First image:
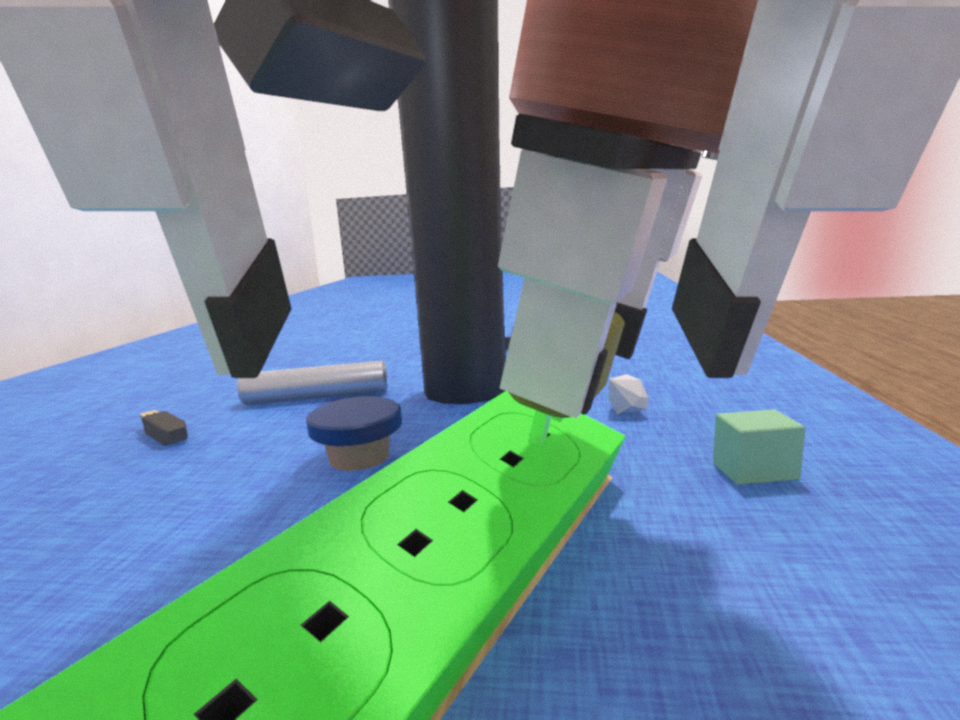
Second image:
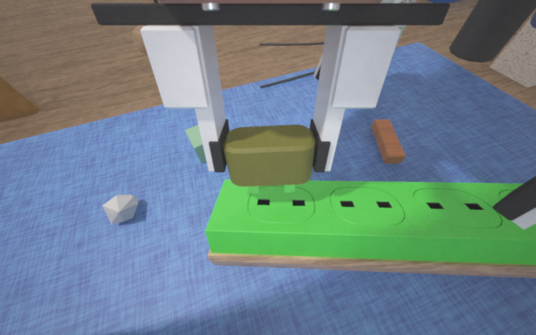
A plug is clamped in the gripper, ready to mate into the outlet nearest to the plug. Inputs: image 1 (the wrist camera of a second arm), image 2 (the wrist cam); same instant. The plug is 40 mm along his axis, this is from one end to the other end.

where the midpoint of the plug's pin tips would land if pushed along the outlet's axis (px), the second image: (271, 198)
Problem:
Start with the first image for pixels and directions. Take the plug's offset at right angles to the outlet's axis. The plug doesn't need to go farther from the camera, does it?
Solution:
No, it doesn't.
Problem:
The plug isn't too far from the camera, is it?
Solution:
Yes, it is.
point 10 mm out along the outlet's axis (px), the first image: (535, 421)
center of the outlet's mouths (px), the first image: (526, 445)
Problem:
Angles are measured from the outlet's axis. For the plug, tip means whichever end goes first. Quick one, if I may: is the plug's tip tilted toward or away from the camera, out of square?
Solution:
Toward
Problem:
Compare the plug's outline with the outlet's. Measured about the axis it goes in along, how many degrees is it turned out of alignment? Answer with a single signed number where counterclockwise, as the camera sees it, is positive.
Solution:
+3 degrees
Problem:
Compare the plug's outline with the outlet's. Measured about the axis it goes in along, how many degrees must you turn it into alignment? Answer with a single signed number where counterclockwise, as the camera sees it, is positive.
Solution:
-3 degrees
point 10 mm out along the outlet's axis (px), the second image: (281, 190)
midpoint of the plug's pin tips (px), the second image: (271, 191)
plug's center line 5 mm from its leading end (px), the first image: (551, 416)
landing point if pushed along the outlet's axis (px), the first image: (542, 444)
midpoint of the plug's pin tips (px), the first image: (548, 429)
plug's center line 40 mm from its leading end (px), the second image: (268, 135)
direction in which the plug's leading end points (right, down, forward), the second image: [0.05, 0.77, 0.63]
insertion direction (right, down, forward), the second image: [0.03, 0.84, 0.55]
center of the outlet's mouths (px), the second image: (281, 202)
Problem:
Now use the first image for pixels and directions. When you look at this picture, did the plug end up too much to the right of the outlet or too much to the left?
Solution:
right
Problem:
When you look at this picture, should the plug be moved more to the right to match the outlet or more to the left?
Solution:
left
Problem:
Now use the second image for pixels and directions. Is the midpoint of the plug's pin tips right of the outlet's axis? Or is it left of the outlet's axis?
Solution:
left
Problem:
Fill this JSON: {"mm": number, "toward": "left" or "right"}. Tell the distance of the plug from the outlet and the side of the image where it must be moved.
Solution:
{"mm": 6, "toward": "right"}
